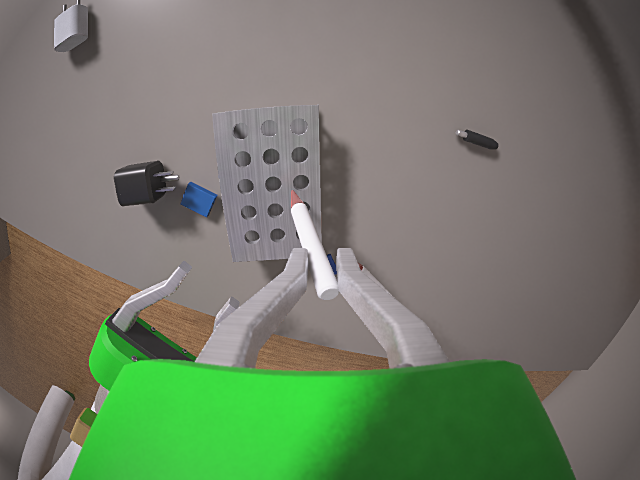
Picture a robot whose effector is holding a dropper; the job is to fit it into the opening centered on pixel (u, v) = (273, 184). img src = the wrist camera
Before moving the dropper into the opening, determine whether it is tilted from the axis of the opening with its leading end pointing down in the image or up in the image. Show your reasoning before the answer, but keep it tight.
Leading end at (292, 191)
50 mm back along its center line: (308, 236)
If it were straight, that would be at (292, 216)
The difference has a component of 22.1 px down in the image
At about 1.71 px/mm, that's 22.1 / 1.71 = 12.9 mm
Its rear end leans asin(12.9 / 50) = 15° that way, so its leading end points up in the image
Answer: up
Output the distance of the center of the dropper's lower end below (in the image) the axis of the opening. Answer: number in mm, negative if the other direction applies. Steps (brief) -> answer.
Leading end at (292, 191), opening at (273, 184)
Gap along the axis ≈ 8.4 mm
Pushed straight in, it lands at (292, 188)
Its miss has a component of 4.3 px down in the image
Scale that way ≈ 1.33 px/mm
Offset = 4.3 / 1.33 = 3.2 mm
Answer: 3.2
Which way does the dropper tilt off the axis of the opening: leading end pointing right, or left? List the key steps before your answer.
Leading end at (292, 191)
50 mm back along its center line: (308, 236)
If it were straight, that would be at (292, 216)
The difference has a component of 15.2 px right
At about 1.86 px/mm, that's 15.2 / 1.86 = 8.2 mm
Its rear end leans asin(8.2 / 50) = 9° that way, so its leading end points left
Answer: left
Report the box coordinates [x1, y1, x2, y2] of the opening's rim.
[264, 176, 281, 192]
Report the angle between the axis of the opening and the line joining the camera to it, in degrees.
15 deg
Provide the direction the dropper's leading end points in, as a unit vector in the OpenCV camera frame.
[-0.26, -0.65, 0.71]
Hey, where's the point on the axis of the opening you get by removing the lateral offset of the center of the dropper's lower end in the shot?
(272, 187)
